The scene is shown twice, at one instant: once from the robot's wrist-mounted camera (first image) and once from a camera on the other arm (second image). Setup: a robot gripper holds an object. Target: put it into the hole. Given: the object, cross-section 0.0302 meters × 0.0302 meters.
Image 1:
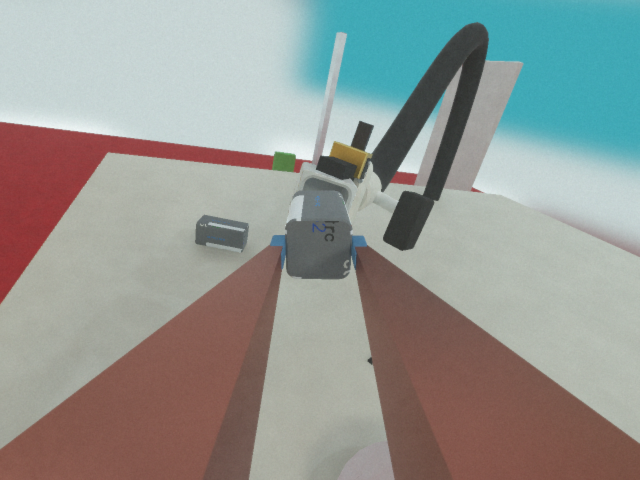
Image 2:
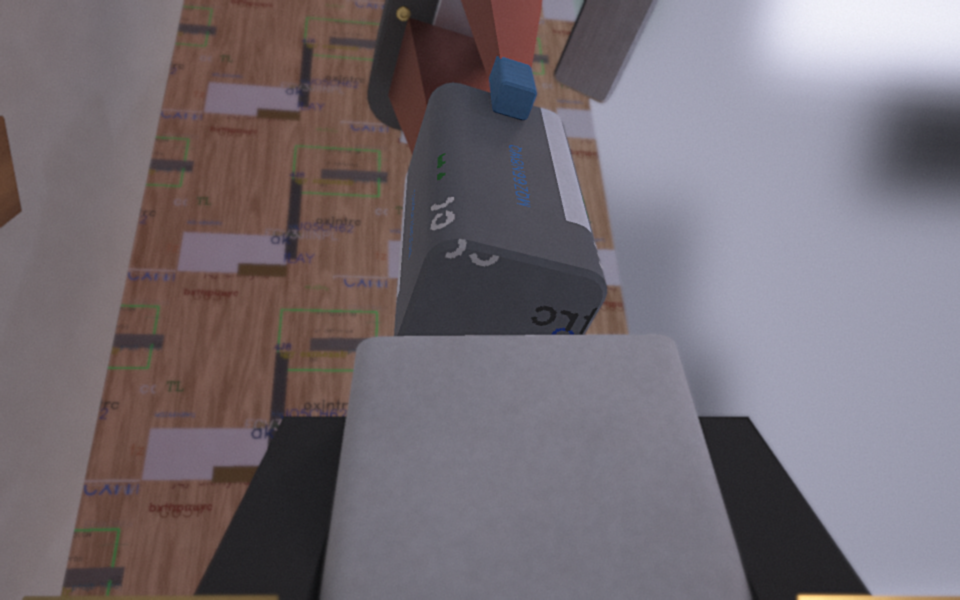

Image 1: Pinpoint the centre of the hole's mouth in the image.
(322, 205)

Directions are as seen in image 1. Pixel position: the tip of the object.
(317, 214)

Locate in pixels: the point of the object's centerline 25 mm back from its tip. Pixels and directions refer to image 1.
(318, 228)

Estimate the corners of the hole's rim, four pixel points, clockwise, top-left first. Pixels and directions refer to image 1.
(307, 175), (351, 190), (335, 232), (293, 219)

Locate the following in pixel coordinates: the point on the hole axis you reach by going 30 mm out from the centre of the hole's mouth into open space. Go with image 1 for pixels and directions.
(325, 218)

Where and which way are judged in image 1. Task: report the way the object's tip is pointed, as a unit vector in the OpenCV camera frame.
[-0.01, -0.38, 0.92]

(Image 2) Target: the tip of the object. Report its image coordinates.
(497, 328)

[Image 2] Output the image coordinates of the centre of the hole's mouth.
(511, 431)

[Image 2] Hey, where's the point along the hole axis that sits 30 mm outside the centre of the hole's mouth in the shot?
(502, 284)

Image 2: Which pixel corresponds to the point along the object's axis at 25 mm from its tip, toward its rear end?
(489, 238)

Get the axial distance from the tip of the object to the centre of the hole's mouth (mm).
24

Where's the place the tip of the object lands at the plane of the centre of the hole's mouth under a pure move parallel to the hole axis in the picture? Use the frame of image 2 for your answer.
(503, 448)

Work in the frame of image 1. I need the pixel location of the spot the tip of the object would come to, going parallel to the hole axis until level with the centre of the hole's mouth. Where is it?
(316, 204)

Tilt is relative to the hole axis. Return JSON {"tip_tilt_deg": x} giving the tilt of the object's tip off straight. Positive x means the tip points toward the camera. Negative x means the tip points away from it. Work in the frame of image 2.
{"tip_tilt_deg": 2}

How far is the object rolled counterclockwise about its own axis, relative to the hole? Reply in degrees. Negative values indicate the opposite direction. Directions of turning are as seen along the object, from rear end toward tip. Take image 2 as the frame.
18

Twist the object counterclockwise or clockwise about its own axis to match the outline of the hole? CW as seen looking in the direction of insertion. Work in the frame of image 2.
Clockwise

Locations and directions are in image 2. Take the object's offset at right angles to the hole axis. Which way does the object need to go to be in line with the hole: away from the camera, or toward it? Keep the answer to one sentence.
It needs to go toward the camera.

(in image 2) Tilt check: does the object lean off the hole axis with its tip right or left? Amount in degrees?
1° right

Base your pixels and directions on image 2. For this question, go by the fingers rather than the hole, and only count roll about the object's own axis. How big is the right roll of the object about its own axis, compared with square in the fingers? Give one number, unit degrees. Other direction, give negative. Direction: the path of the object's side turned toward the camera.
0
